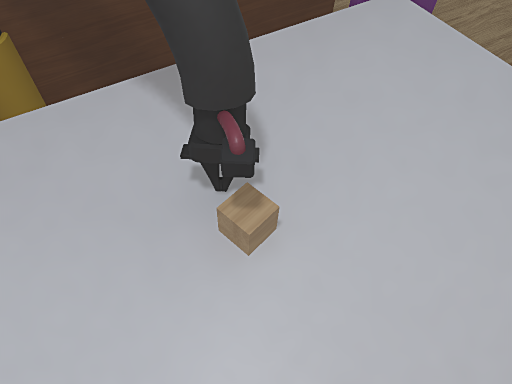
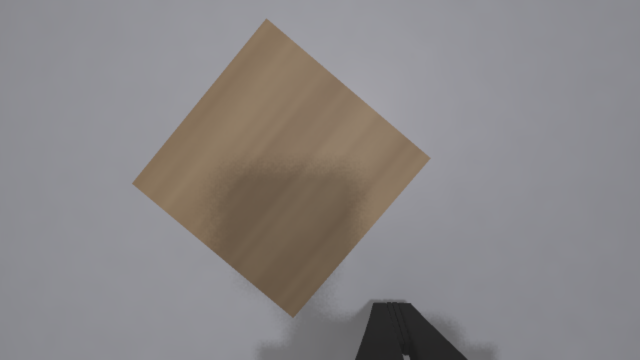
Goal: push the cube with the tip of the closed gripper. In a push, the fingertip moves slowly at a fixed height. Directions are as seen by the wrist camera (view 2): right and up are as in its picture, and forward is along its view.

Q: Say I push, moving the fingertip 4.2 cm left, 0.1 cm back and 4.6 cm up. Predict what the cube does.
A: It slides, and turns clockwise by about 40° (seen from above).
